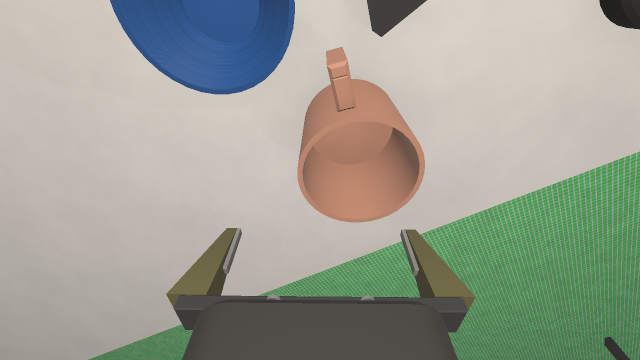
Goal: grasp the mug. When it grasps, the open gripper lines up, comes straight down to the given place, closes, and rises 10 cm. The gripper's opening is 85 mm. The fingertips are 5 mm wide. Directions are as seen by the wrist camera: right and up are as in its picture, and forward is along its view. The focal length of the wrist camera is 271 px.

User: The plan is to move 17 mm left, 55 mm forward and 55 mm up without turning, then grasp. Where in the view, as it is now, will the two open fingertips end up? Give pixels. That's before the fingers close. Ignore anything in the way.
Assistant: [240, 142] and [355, 142]

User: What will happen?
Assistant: It's held firmly, and lifts cleanly.
